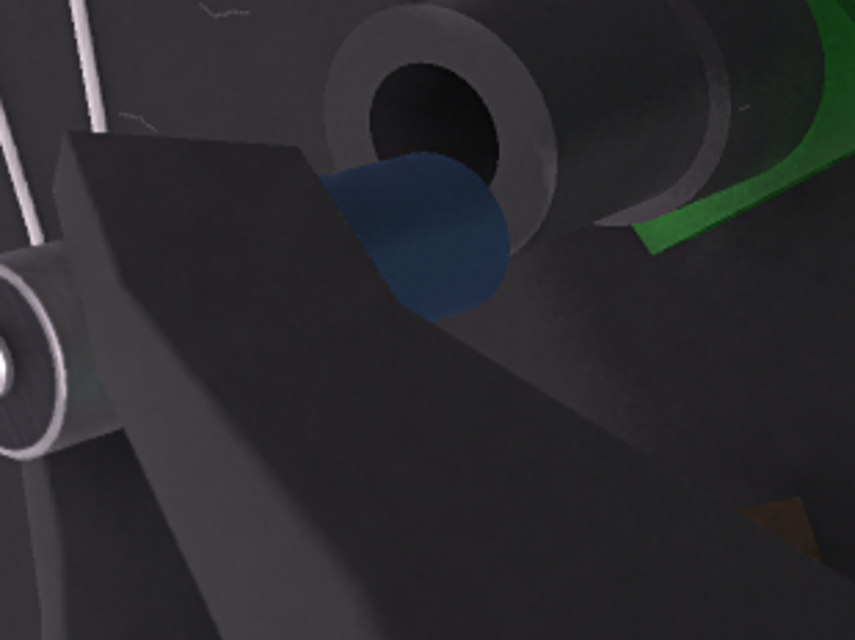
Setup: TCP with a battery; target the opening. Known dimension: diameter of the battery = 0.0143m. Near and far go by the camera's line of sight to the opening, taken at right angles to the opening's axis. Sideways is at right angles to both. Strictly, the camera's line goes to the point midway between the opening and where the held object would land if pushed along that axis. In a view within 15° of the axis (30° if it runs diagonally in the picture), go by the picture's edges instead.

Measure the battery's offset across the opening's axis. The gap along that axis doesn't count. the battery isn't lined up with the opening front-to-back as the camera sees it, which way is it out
forward, toward the camera
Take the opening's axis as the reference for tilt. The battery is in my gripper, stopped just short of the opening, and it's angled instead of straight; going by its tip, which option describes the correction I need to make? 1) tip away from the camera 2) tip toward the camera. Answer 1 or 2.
2
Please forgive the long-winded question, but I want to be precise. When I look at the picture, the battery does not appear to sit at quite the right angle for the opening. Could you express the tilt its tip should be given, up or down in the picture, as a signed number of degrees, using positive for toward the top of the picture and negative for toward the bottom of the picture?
+3.1°
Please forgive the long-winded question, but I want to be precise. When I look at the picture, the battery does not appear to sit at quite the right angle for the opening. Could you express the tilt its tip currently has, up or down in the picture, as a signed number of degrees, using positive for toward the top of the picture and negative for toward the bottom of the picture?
-3.1°
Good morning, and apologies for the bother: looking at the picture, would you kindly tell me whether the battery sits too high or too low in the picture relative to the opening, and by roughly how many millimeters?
Too low, by 8.3 mm
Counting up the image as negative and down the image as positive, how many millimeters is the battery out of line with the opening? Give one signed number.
+8.3 mm
